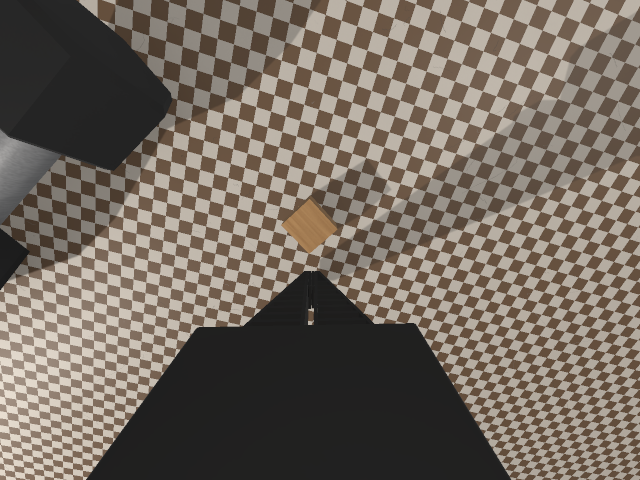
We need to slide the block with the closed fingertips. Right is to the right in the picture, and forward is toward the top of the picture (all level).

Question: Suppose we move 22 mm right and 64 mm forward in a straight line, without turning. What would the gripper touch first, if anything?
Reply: The block
